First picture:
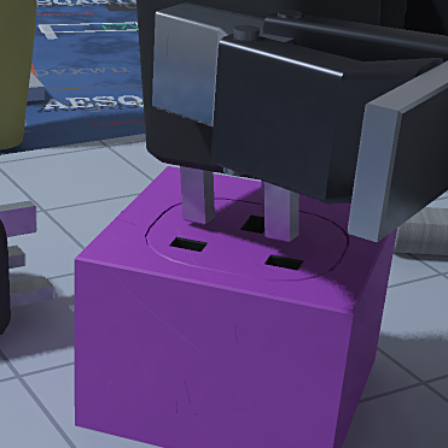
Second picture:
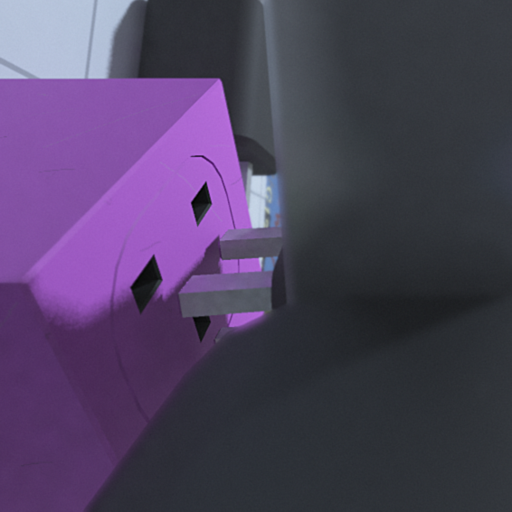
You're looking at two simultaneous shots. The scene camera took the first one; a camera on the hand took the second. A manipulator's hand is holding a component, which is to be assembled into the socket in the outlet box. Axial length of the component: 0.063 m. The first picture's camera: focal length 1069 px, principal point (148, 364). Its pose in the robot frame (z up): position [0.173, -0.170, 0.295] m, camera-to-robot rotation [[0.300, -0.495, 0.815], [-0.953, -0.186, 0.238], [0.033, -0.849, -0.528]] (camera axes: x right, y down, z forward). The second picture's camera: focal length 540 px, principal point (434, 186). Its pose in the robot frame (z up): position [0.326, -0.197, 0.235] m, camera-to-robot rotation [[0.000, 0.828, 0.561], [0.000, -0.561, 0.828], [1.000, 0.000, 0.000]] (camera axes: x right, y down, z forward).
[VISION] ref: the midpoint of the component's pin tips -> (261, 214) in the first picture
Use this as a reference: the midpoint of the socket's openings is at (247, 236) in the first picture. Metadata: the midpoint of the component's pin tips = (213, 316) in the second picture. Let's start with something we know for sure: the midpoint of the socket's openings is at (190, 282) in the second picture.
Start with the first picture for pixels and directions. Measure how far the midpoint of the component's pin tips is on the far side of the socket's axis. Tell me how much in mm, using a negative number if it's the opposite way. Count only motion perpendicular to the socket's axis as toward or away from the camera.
7
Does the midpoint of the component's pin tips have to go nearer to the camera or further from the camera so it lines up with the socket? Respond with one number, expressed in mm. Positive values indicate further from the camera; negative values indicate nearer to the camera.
-7
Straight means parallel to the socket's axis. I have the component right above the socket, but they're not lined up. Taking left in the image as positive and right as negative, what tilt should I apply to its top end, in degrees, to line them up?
-6°
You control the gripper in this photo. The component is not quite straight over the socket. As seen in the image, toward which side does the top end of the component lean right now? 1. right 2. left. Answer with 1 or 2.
2
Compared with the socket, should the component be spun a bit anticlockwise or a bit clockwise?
anticlockwise
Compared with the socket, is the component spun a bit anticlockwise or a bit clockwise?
clockwise
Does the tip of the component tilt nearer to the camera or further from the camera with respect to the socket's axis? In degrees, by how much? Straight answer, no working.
nearer, 2°
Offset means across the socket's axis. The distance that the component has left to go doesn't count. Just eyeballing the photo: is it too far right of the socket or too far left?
It's too far right.
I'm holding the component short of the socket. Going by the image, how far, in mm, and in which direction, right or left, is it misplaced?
3 mm, right
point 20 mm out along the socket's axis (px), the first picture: (255, 153)
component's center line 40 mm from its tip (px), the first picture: (258, 39)
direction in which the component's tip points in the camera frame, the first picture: [0.07, 0.87, 0.49]
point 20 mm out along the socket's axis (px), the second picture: (305, 282)
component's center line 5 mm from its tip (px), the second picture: (241, 314)
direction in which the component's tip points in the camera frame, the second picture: [-0.99, 0.05, -0.09]
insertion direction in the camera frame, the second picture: [-1.00, 0.00, 0.00]
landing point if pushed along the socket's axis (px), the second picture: (197, 316)
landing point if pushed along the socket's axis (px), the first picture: (260, 225)
